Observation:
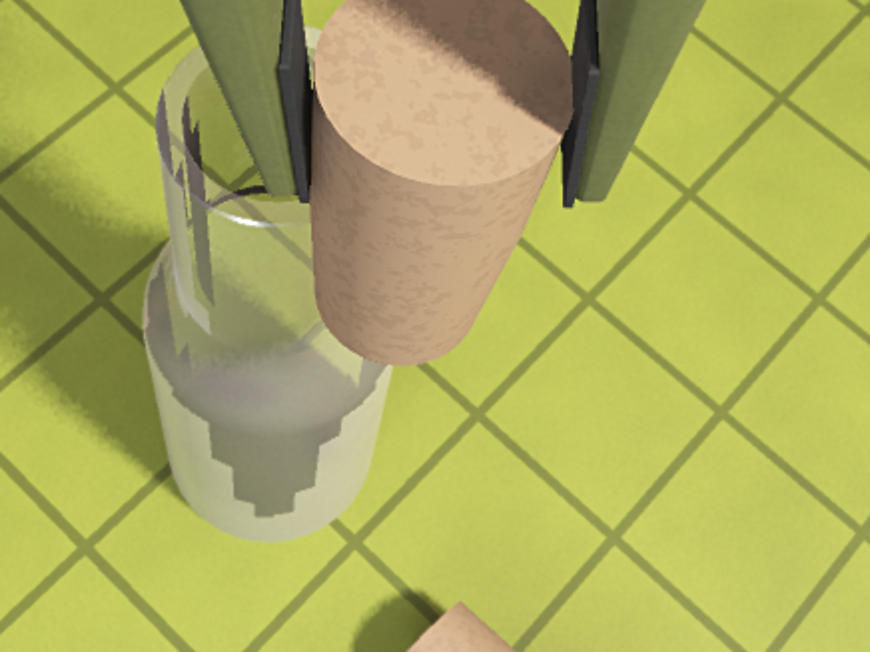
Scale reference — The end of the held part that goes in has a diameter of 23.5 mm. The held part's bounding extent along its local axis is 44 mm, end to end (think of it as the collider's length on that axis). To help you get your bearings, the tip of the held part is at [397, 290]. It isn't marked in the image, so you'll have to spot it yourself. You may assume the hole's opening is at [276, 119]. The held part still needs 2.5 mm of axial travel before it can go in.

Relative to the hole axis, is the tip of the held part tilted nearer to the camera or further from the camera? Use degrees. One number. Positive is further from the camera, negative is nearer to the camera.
-4

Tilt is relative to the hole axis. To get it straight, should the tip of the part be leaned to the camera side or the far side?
Lean it 4° to the far side.

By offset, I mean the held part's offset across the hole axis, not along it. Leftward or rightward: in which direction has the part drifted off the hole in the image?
Rightward

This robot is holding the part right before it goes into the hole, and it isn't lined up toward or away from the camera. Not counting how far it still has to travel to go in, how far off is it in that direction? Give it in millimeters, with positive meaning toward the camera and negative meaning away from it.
+23.5 mm

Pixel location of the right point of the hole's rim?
[369, 128]

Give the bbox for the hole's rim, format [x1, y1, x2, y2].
[182, 41, 369, 201]

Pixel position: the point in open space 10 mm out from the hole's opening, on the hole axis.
[276, 77]

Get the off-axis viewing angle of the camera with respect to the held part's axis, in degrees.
28

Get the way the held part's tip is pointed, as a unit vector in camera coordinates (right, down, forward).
[-0.12, 0.52, 0.85]

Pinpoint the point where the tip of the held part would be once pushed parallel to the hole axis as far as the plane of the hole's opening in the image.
[395, 298]

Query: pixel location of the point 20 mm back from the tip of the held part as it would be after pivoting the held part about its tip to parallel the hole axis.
[413, 215]

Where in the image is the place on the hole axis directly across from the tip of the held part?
[276, 109]
